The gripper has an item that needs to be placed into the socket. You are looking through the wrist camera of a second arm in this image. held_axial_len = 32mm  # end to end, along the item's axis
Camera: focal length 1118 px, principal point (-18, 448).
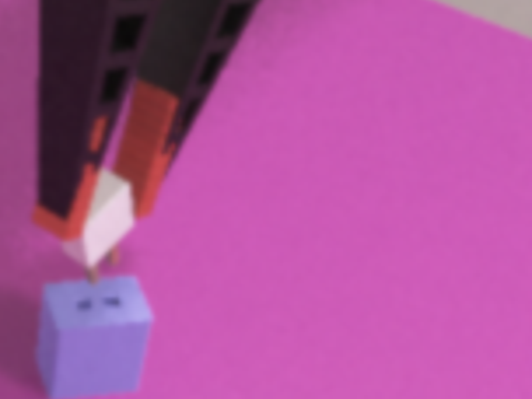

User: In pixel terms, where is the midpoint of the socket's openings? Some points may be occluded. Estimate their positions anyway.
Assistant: (97, 302)

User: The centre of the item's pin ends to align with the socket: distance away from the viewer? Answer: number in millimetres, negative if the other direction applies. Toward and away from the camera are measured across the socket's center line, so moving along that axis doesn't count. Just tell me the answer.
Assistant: -2

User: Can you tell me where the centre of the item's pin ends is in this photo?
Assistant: (103, 271)

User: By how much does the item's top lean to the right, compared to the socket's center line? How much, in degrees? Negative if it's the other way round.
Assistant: -9.7

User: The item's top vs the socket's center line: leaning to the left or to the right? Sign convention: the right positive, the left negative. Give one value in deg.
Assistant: -9.7

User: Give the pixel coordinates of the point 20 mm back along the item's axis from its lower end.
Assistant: (96, 227)

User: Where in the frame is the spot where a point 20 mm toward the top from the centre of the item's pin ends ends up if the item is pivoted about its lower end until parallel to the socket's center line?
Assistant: (112, 210)

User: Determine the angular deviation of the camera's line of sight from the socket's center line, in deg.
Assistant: 49.2

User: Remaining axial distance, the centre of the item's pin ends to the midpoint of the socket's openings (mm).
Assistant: 9 mm

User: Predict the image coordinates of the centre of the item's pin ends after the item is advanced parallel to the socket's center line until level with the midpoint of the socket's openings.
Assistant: (99, 297)

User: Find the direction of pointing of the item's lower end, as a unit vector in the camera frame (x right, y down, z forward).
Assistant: [0.18, 0.42, 0.89]

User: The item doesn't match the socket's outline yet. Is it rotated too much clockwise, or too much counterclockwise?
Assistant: It's rotated too much counterclockwise.

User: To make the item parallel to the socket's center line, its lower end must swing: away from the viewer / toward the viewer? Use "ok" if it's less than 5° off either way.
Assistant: toward

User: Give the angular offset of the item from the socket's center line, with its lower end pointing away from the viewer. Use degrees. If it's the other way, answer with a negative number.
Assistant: +17.7

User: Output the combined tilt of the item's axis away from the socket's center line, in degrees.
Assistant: 20.1
